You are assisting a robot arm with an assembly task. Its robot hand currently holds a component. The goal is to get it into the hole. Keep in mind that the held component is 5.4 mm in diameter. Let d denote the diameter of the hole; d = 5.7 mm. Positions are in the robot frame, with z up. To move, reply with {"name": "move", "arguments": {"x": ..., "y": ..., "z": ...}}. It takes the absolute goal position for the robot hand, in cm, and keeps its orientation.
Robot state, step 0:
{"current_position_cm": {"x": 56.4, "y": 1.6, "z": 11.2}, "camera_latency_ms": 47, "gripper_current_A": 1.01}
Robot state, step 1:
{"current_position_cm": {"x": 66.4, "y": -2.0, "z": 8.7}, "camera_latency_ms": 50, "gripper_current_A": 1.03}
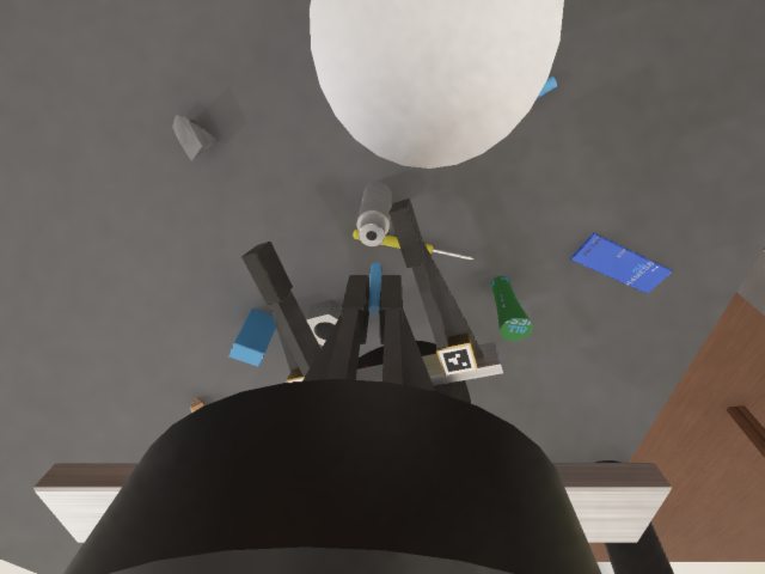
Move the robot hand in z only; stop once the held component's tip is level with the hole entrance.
{"name": "move", "arguments": {"x": 66.4, "y": -2.0, "z": 6.9}}

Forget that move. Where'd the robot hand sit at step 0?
{"x": 56.4, "y": 1.6, "z": 11.2}

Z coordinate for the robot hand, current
8.7 cm

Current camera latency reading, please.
50 ms

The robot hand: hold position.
{"name": "move", "arguments": {"x": 66.4, "y": -2.0, "z": 8.7}}
